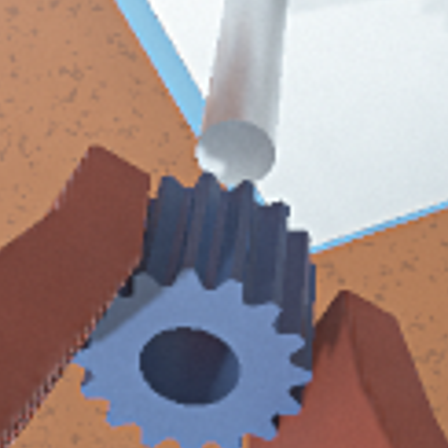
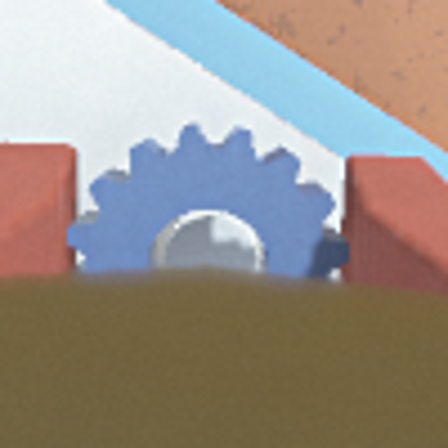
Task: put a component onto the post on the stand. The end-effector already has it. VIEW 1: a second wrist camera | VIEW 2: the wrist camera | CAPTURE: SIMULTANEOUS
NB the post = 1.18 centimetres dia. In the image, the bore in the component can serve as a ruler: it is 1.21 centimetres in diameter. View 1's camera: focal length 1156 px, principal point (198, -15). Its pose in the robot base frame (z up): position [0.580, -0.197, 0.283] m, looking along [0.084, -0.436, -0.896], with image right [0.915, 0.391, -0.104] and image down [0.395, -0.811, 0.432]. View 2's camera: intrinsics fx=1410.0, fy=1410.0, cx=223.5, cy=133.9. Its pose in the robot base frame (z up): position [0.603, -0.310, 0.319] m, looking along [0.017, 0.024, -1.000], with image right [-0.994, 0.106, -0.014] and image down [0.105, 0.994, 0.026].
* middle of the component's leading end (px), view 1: (208, 261)
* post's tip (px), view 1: (236, 153)
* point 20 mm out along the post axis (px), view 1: (224, 238)
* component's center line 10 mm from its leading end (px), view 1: (199, 312)
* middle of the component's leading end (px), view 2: (208, 250)
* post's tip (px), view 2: (210, 261)
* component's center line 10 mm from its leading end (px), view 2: (207, 260)
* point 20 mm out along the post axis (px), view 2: (206, 282)
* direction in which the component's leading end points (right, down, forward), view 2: [-0.01, -0.03, 1.00]
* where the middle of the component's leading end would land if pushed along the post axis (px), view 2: (212, 232)
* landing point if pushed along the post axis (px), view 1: (222, 170)

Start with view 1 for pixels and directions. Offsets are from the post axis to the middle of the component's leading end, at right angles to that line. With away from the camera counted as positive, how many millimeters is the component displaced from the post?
3.3 mm

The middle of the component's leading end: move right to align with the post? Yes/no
yes

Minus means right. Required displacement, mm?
-1.7 mm

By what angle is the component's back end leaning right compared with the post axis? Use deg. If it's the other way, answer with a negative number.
-1

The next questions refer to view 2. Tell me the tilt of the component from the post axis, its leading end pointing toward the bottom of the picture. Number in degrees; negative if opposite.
0
